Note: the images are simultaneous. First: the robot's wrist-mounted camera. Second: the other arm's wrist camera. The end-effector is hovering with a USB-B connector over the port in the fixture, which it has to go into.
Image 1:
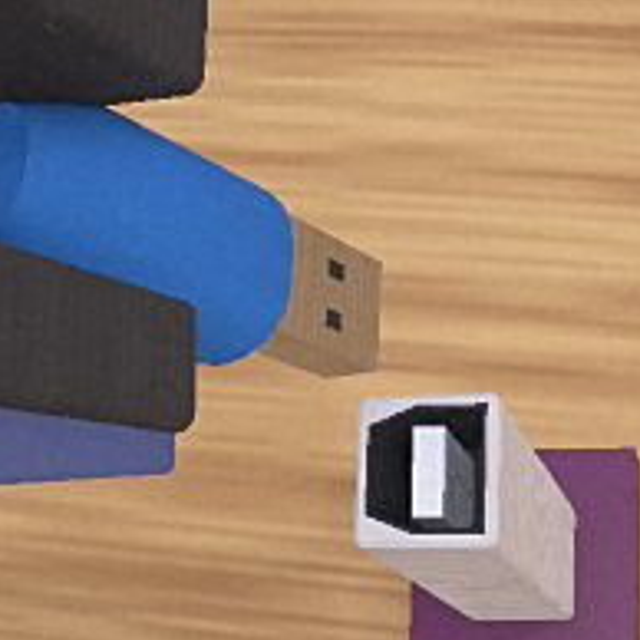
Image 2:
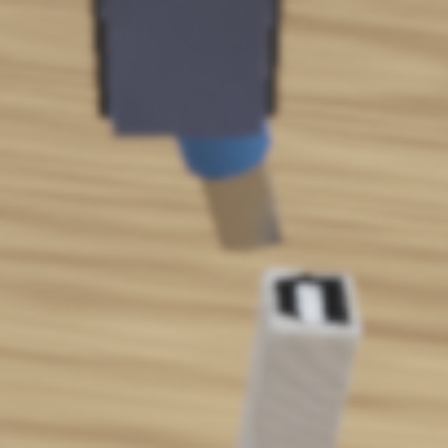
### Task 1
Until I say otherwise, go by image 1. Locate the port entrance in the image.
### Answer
[425, 469]
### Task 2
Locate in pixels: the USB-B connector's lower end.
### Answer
[339, 324]
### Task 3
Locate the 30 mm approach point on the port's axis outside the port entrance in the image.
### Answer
[301, 347]
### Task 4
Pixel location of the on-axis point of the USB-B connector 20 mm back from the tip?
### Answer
[153, 242]
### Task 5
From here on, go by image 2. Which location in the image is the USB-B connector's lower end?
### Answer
[251, 231]
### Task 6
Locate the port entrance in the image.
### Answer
[311, 298]
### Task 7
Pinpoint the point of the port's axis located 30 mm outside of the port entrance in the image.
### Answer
[353, 68]
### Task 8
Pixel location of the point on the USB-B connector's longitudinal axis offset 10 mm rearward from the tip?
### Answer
[231, 163]
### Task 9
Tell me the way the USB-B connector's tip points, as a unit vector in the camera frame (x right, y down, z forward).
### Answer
[0.24, 0.76, 0.61]
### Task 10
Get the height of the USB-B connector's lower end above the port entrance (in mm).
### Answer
1.3
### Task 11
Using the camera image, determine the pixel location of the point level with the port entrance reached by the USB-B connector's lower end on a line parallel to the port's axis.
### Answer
[249, 240]
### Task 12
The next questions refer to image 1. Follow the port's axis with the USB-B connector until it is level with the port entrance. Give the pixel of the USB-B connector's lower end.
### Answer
[344, 329]
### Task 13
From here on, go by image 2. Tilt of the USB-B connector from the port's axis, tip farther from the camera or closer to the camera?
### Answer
Farther
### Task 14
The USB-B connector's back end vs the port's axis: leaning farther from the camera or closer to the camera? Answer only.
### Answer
Closer
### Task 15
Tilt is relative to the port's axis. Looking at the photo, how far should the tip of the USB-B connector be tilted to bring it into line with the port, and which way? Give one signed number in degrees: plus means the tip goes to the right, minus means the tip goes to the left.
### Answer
-19°
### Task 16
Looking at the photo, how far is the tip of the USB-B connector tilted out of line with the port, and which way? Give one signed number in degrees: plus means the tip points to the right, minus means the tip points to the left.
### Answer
19°
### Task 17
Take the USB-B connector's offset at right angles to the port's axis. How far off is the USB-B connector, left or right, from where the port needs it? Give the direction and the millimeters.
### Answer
8.1 mm left
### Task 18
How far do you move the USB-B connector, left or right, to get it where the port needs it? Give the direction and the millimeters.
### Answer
8.1 mm right
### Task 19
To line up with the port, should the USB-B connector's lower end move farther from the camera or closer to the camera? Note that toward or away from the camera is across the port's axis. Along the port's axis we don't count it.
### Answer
Closer
